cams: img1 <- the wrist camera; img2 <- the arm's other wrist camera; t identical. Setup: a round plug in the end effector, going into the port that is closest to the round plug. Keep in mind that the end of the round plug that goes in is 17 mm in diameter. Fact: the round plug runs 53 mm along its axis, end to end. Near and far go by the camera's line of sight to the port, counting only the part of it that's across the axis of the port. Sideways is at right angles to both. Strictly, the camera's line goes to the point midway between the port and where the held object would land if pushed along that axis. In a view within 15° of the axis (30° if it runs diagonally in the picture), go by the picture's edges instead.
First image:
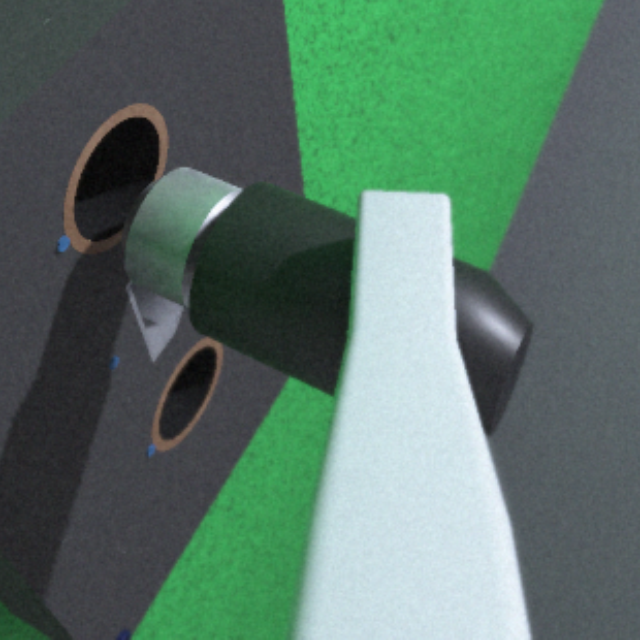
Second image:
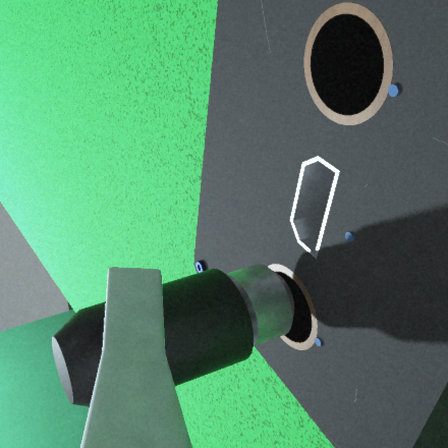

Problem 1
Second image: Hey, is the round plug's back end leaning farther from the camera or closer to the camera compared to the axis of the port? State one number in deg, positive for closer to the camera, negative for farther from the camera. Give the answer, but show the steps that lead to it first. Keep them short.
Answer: If it were straight, the round plug would be seen about 59° from end-on
It's seen about 59° from end-on
Its back end leans 59 - 59 = 0°
Answer: 0
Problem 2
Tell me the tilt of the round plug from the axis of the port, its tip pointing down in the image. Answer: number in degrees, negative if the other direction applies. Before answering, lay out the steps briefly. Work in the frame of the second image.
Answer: Tip at (277,296)
50 mm back along its center line: (74,365)
If it were straight, that would be at (74,365)
The difference has a component of 0.0 px down in the image
At about 5.05 px/mm, that's 0.0 / 5.05 = 0.0 mm
Its back end leans asin(0.0 / 50) = 0° that way
Answer: 0
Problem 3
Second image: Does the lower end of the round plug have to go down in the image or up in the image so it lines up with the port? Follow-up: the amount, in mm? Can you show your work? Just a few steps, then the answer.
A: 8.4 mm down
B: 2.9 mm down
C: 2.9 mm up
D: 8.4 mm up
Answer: Tip at (277,296), port at (287,306)
Gap along the axis ≈ 4.3 mm
Pushed straight in, it lands at (292,291)
Its miss has a component of 12.6 px up in the image
Scale that way ≈ 4.35 px/mm
Offset = 12.6 / 4.35 = 2.9 mm
Answer: B
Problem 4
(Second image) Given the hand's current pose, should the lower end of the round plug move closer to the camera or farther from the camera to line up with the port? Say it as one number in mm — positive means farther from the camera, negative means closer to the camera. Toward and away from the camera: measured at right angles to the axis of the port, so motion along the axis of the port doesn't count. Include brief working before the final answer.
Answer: The second image: tip at (277,296), port at (287,306)
The first image: tip at (149,219), port at (119,178)
Let g be the gap along the axis, d the offset away from the second image's camera, and s the offset downward in the second image
s ≈ -2.9 mm
In the second image it looks 1.1 mm out along the axis: 0.85 g + 0.52 d + 0.01 s = 1.1
In the first image it looks 3.4 mm across the axis (down is positive): -0.92 d + 0.4 s = 3.4
Solving: g = 4.4 mm, d = -5.0 mm
Answer: 5.0
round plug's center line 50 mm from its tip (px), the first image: (491,369)
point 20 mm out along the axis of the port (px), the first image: (245,232)
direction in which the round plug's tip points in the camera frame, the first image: [-0.89, -0.31, 0.33]
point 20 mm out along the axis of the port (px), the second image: (215,331)
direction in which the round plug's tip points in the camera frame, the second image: [0.92, -0.23, 0.31]
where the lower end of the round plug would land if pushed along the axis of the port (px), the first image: (124,208)
